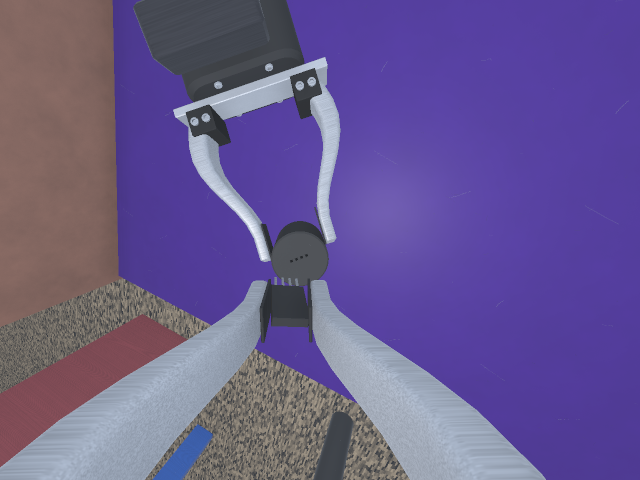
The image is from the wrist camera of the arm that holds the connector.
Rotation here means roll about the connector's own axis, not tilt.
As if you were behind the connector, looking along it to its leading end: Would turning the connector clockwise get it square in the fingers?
no

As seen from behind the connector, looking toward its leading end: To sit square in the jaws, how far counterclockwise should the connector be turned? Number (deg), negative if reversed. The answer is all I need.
10
